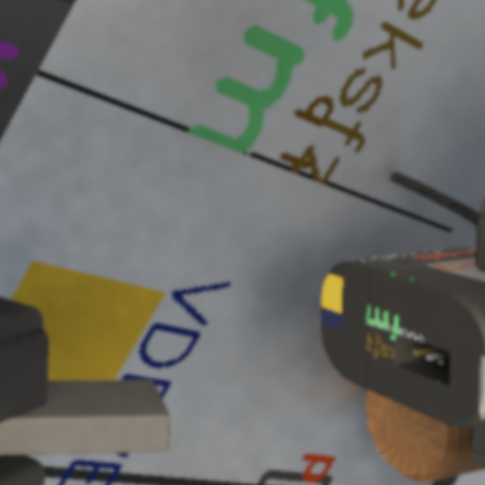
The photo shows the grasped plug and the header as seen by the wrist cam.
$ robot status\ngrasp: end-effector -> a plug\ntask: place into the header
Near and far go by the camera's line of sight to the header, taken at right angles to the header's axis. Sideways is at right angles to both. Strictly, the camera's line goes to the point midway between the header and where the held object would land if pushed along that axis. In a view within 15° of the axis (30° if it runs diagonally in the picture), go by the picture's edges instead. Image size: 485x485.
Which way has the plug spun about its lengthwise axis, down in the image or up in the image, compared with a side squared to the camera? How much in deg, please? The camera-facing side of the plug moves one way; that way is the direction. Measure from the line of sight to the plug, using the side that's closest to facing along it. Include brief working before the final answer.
Across its tip, its midline runs from [160, 432] to [162, 396]
Square to the camera, that would run from [162, 434] to [160, 394]
So it's rolled about 28° down in the image
Answer: Down, 28°

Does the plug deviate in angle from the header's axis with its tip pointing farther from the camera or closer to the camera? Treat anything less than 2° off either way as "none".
Closer

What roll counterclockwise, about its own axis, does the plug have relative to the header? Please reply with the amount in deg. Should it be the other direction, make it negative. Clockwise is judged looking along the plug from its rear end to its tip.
-5

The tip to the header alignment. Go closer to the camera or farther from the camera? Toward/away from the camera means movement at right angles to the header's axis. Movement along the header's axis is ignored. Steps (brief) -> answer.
Tip at [161, 414], header at [421, 358]
Gap along the axis ≈ 52.0 mm
Pushed straight in, it lands at [424, 357]
Its miss has a component of 3.2 px closer to the camera
Scale that way ≈ 4.78 px/mm
Offset = 3.2 / 4.78 = 0.7 mm
Answer: Farther

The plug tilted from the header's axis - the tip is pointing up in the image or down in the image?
Down

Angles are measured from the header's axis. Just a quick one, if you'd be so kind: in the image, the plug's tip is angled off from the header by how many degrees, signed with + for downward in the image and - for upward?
+10°

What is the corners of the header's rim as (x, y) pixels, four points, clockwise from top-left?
[395, 332], [450, 352], [449, 386], [394, 364]

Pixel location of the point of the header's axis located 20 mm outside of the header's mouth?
[331, 378]

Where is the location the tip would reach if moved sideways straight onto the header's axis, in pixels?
[158, 415]
